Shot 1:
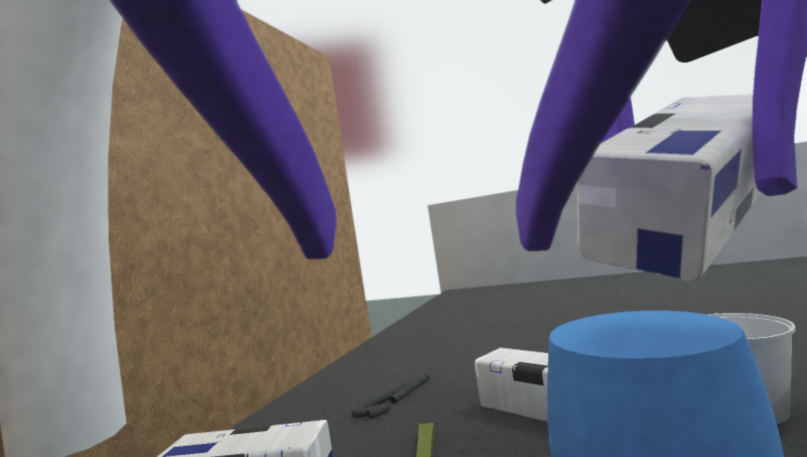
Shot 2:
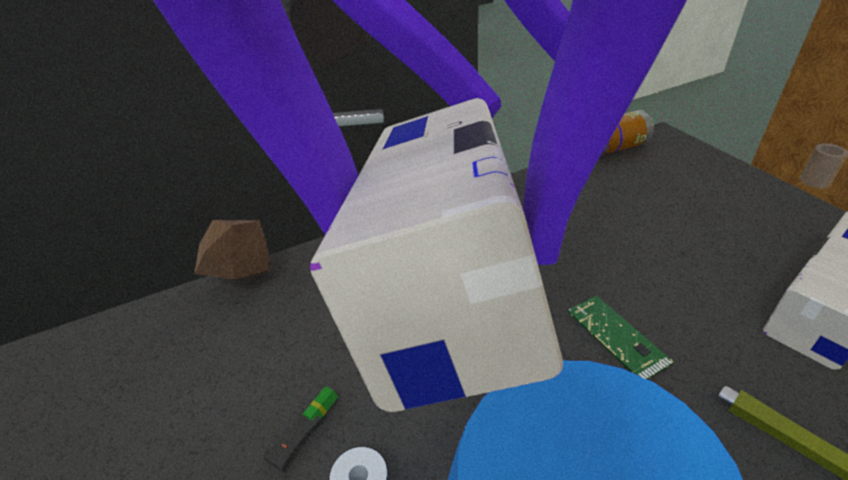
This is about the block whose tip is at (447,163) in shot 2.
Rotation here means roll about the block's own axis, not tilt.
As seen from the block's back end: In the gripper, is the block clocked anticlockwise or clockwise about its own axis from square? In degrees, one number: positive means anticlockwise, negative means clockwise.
+14
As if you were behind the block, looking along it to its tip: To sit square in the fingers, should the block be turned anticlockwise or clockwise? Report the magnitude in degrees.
Clockwise, 14°
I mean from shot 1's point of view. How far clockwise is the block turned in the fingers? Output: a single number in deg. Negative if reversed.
+14
